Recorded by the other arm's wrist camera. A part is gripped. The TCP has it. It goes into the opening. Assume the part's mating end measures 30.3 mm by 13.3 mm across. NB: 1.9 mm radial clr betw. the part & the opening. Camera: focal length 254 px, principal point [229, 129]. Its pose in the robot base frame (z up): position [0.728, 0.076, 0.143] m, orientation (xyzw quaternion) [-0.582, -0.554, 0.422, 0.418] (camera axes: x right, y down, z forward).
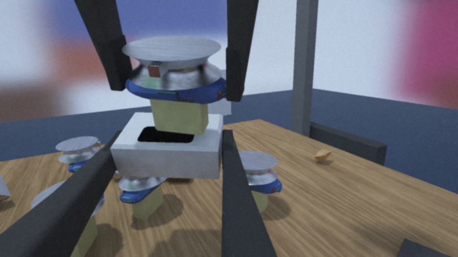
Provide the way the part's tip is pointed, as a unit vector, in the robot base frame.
[-0.30, -0.01, -0.95]
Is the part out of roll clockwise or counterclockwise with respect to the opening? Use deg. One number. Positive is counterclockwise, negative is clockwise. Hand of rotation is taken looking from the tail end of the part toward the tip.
-8.1
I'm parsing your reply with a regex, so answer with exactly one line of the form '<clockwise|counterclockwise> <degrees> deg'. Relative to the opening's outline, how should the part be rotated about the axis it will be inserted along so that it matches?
counterclockwise 8.1 deg
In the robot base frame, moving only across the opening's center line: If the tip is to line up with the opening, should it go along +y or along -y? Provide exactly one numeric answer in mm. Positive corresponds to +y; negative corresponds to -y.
-10
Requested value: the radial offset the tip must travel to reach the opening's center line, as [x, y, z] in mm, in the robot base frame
[-0.2, -10.1, 0.2]
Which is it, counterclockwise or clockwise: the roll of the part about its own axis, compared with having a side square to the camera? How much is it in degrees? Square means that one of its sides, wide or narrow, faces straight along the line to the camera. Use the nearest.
23.5 degrees clockwise
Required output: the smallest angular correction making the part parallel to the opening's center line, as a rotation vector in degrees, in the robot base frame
[0, 0, 0]
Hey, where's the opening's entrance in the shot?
[167, 134]
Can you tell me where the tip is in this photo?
[182, 126]
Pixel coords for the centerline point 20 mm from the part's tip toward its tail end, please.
[178, 97]
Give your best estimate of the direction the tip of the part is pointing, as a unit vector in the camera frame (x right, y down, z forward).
[0.00, 0.82, 0.57]
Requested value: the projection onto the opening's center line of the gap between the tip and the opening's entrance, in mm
5
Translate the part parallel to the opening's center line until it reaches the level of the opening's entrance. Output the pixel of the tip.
[183, 134]
